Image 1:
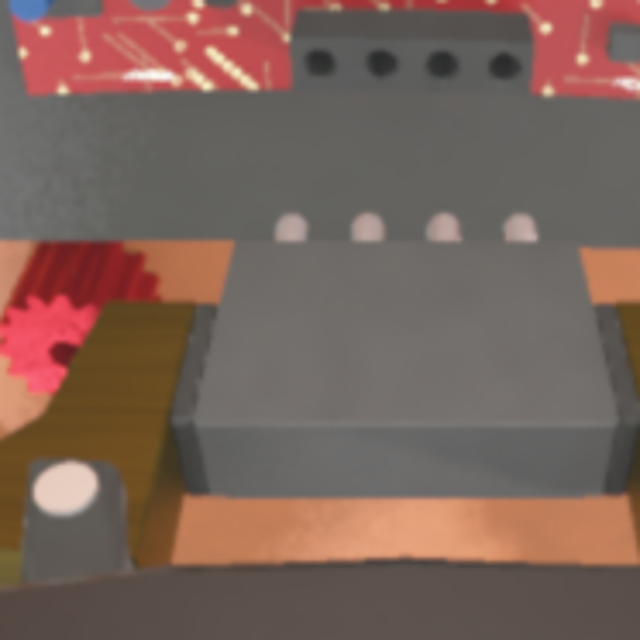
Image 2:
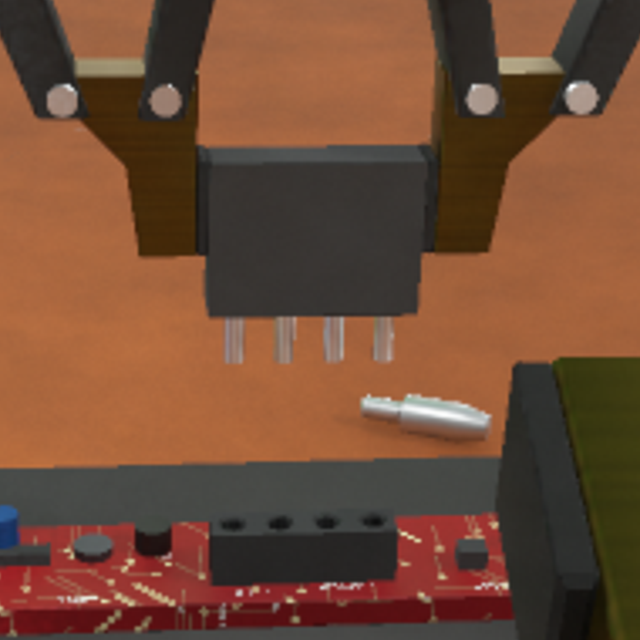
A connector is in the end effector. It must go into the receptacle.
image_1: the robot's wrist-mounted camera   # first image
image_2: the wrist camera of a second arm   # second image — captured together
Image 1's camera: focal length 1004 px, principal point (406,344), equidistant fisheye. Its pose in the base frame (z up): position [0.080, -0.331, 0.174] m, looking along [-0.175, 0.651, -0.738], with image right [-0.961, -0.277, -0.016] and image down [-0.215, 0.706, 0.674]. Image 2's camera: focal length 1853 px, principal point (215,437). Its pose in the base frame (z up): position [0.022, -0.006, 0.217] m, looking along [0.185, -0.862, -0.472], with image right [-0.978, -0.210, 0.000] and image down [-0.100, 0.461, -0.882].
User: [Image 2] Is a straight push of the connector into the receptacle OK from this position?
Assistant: No. Swing the connector's rear end 2.5 degrees nearer to the camera, pivoting on its leading end. Move the connector 2.8 mm further from the camera. Then slide it straight in.
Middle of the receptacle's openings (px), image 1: (411,65)
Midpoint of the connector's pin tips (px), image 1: (406,226)
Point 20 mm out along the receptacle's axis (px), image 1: (409,144)
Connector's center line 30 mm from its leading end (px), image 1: (406,428)
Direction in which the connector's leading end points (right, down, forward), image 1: [0.00, -0.64, 0.77]
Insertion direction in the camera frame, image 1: [0.02, -0.67, 0.74]
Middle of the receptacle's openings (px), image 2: (303,521)
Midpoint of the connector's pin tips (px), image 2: (308,359)
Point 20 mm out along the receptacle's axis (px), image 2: (305,417)
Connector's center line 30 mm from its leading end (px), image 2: (314,179)
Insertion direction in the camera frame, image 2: [0.00, 0.88, 0.47]
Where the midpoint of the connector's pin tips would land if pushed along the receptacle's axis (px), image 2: (303,530)
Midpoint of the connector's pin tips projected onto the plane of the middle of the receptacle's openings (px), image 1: (409,84)

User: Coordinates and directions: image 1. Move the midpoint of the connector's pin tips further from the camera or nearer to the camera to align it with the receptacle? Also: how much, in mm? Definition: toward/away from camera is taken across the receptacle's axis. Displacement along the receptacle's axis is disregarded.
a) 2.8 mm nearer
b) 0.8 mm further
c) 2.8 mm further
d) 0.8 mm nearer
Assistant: a
